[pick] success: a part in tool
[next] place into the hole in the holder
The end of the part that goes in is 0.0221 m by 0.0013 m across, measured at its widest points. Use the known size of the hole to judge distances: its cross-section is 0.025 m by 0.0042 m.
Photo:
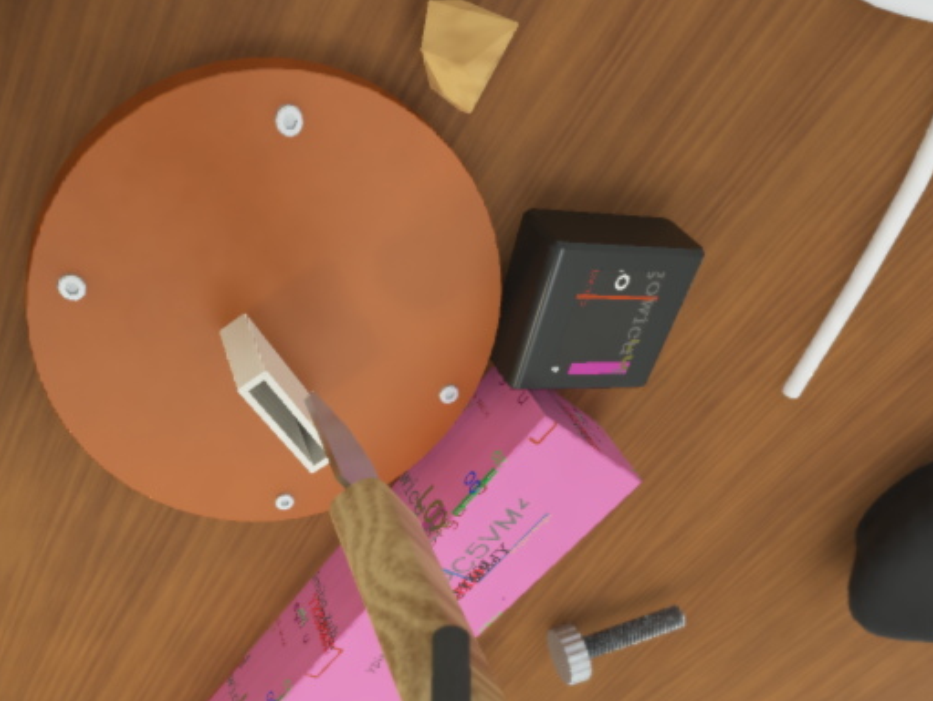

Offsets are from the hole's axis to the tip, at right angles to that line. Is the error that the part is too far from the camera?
No
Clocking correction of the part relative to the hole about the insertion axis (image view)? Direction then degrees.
CW 4.4 deg
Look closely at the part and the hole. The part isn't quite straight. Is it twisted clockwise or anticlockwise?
anticlockwise
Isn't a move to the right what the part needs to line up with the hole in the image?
No
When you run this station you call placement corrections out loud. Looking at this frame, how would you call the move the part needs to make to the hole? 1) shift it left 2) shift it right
1
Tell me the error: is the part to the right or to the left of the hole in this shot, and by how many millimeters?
To the right, 8.9 millimeters
